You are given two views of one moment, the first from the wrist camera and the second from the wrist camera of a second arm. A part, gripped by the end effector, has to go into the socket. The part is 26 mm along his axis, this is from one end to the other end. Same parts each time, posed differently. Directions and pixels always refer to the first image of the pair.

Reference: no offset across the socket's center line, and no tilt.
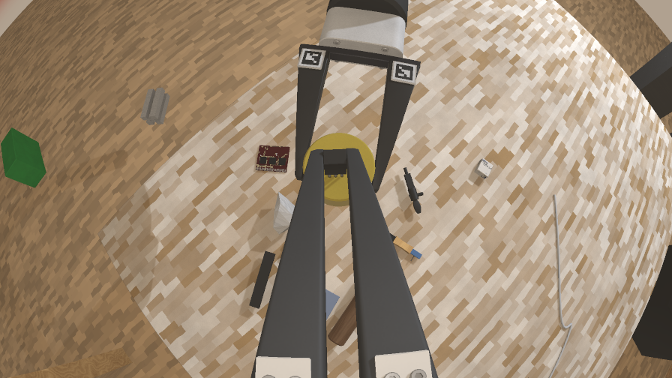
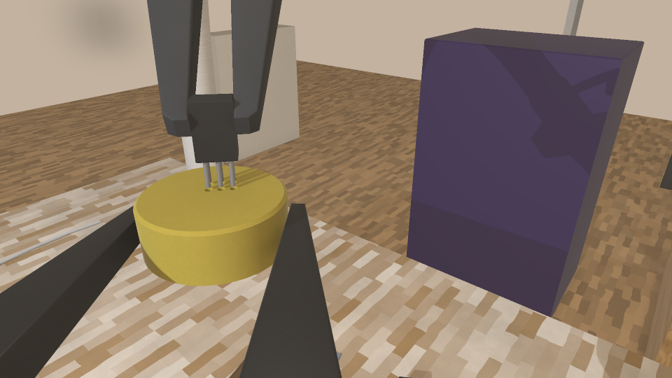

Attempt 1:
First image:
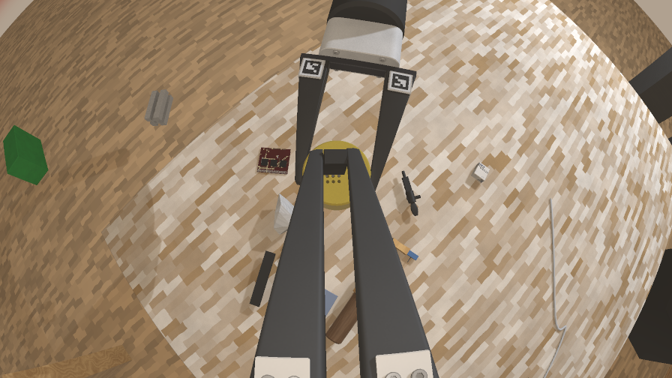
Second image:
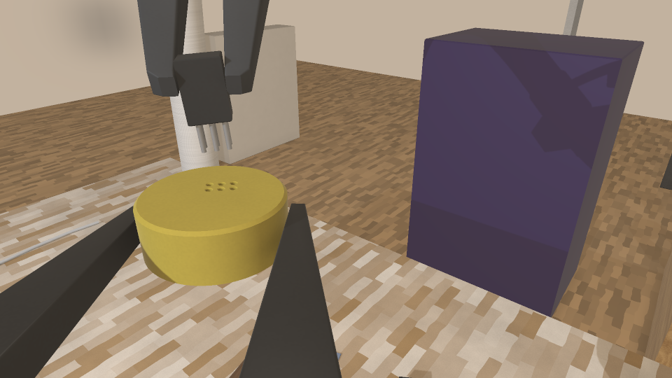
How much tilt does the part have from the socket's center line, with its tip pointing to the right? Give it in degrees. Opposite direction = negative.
-5

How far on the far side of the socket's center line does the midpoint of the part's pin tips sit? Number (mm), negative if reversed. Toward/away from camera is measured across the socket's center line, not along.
0

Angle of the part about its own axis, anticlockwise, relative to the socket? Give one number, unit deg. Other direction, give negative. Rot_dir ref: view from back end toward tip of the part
1

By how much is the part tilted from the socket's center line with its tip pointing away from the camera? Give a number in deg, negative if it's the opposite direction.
0

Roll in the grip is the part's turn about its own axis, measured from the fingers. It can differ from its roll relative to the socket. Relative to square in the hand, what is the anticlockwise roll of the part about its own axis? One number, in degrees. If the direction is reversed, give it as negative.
0
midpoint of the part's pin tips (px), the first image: (332, 172)
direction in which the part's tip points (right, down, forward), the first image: [-0.07, 0.26, 0.96]

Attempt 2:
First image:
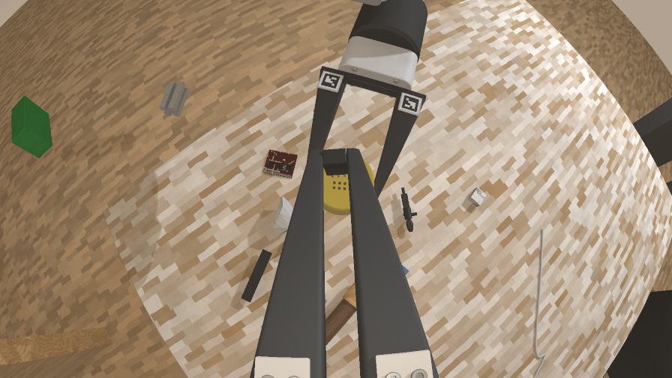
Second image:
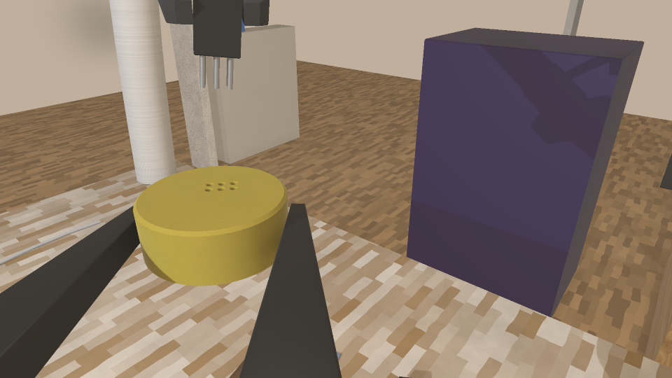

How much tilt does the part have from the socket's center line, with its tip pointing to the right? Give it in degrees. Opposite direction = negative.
7

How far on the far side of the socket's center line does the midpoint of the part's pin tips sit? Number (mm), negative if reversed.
-2

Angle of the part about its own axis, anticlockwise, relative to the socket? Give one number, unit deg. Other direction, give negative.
7

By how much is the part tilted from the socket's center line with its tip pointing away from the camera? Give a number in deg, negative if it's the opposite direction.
1

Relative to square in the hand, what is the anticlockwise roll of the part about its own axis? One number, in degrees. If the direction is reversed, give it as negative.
0
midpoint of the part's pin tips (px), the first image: (338, 173)
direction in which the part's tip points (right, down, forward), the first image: [0.09, 0.28, 0.96]

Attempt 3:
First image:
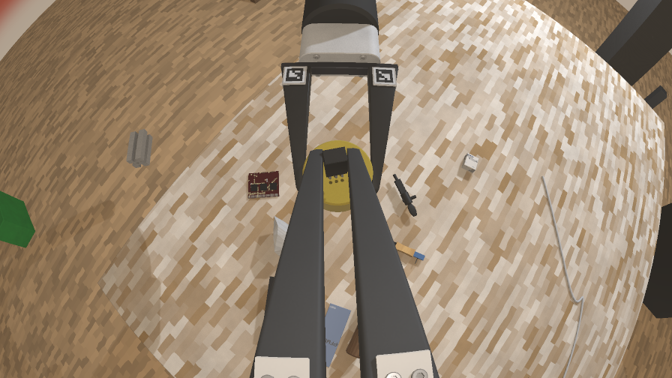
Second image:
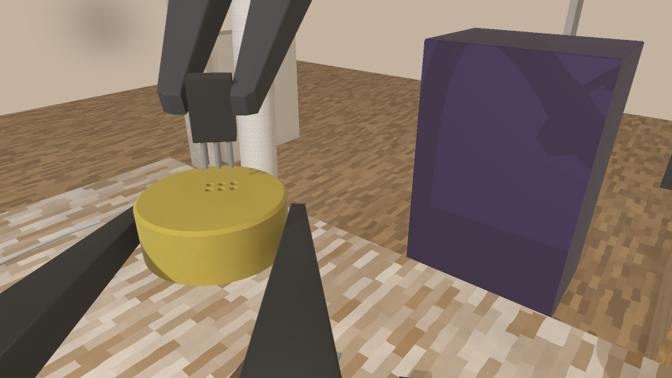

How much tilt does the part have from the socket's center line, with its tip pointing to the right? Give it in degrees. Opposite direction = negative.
0

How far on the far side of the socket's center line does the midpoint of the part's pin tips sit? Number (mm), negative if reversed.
0

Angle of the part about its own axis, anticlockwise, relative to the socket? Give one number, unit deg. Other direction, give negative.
0

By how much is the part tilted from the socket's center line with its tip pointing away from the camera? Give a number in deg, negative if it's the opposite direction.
0

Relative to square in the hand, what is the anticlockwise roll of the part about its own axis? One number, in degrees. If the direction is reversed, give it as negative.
9
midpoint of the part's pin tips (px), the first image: (335, 174)
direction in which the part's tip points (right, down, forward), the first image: [0.01, 0.32, 0.95]

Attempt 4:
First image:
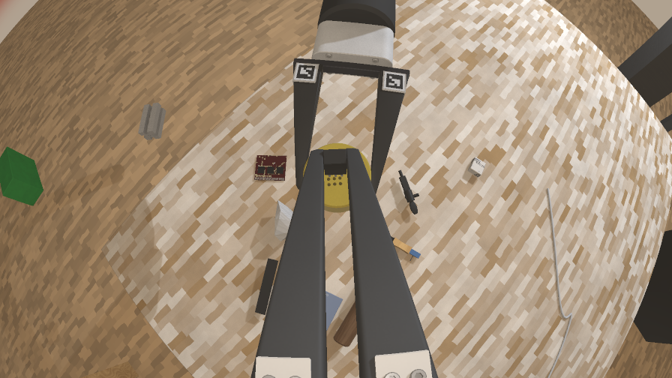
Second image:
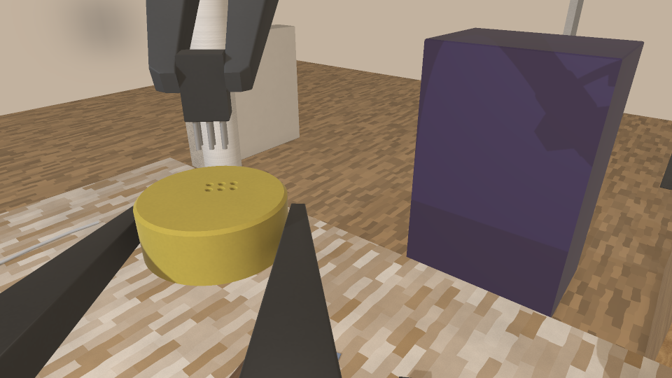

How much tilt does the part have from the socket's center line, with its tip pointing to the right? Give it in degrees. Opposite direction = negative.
0

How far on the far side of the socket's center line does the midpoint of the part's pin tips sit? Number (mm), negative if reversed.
1

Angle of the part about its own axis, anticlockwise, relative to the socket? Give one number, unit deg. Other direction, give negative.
-3

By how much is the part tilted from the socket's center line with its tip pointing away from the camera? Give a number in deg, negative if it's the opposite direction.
0

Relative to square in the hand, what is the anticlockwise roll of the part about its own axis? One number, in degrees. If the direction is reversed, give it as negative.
0
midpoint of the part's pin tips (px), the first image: (335, 172)
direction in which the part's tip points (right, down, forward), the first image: [0.01, 0.26, 0.96]

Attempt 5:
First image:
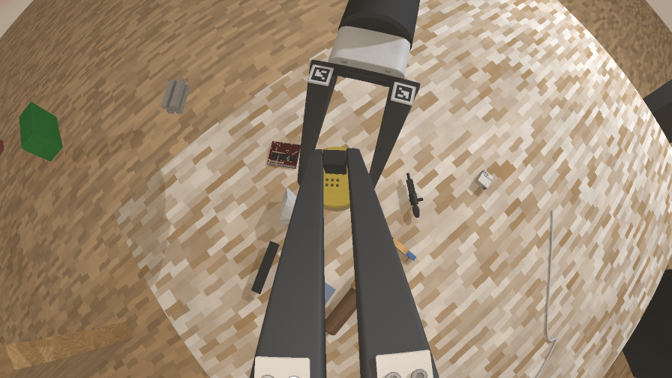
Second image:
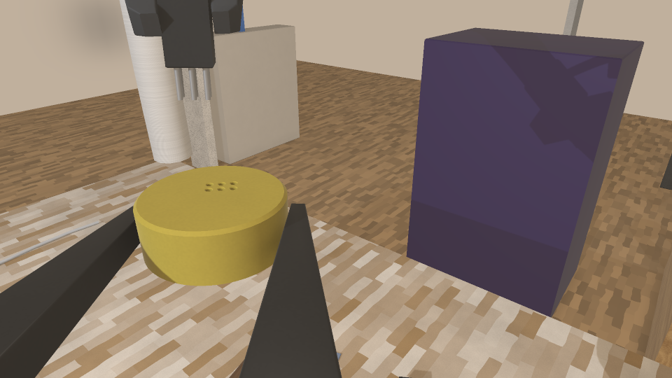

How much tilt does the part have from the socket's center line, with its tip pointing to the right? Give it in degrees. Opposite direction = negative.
1

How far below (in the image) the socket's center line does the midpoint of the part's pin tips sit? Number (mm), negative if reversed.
0

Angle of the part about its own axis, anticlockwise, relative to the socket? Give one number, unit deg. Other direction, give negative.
0

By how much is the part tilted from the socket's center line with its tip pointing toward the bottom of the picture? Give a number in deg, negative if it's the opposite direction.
-2

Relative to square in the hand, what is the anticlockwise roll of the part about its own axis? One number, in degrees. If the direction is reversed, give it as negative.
-5
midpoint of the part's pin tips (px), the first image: (337, 170)
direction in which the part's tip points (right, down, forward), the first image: [0.06, 0.20, 0.98]
